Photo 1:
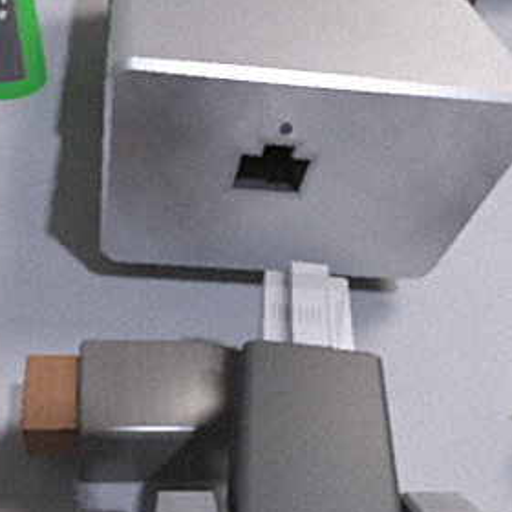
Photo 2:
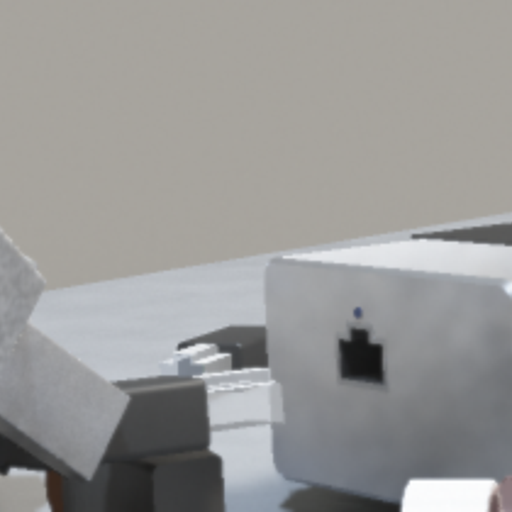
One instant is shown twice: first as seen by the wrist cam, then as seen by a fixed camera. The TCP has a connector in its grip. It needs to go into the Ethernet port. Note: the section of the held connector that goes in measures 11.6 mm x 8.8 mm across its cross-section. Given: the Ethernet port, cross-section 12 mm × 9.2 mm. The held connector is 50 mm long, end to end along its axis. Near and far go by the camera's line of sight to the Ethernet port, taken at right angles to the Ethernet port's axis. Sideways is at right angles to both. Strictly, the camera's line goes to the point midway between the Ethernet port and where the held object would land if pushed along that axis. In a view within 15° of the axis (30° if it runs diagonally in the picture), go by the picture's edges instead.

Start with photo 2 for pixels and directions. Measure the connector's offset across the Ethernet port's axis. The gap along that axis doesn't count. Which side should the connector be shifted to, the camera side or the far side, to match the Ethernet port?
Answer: The far side, 1.7 mm.
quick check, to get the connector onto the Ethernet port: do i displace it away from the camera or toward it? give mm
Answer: away from the camera, 1.7 mm
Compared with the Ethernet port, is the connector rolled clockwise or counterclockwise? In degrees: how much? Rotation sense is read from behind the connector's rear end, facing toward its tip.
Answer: Counterclockwise, 5 deg
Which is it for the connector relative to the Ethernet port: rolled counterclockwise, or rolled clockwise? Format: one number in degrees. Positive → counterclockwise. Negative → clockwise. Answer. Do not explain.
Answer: +5
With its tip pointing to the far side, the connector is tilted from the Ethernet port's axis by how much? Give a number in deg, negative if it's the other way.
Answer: -9
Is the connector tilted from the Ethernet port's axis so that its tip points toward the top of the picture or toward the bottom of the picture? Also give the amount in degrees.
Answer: Down, 2 deg
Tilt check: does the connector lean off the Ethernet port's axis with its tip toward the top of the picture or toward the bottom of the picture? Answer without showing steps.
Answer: Down
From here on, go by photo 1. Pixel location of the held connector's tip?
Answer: (300, 288)
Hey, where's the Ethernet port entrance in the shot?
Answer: (270, 174)
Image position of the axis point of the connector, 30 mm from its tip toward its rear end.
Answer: (305, 474)
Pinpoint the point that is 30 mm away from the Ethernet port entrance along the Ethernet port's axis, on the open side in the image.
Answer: (302, 310)
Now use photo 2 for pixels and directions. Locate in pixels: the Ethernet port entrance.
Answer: (361, 361)
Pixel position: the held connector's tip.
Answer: (267, 401)
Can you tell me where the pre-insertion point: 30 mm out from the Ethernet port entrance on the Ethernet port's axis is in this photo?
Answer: (221, 383)
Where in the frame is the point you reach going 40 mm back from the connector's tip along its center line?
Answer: (48, 429)
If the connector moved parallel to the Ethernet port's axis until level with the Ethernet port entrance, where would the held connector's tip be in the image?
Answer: (371, 384)
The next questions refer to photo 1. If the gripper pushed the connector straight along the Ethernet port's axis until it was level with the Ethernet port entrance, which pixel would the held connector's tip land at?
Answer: (278, 192)
